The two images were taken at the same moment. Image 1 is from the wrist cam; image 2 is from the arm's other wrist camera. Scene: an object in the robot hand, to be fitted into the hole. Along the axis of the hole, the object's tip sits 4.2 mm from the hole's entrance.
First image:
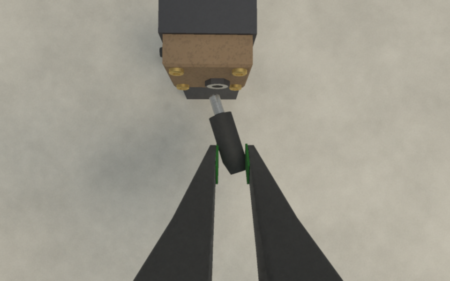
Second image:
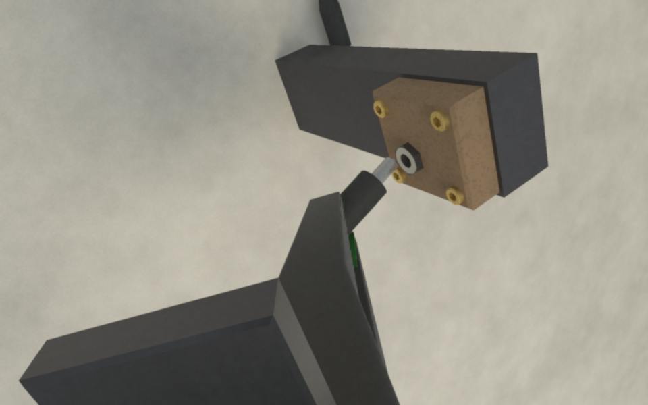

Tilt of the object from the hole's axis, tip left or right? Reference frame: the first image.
Left
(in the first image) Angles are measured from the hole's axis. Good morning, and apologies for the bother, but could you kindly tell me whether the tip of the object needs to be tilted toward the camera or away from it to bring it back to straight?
Toward
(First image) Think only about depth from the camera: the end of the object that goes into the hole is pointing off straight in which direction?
Away from the camera
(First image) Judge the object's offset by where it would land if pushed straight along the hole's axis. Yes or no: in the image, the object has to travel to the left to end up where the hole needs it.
No
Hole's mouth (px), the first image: [217, 86]
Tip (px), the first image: [213, 95]
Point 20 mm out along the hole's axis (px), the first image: [217, 125]
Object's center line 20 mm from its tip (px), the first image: [225, 132]
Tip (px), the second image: [393, 160]
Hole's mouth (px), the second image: [405, 160]
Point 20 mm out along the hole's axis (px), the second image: [363, 186]
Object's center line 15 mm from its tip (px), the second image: [366, 190]
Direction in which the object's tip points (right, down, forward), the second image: [0.67, -0.72, 0.21]
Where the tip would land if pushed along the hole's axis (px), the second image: [401, 155]
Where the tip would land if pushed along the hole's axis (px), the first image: [213, 87]
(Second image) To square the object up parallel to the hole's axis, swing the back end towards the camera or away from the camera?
Towards
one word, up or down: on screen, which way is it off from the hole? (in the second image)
up
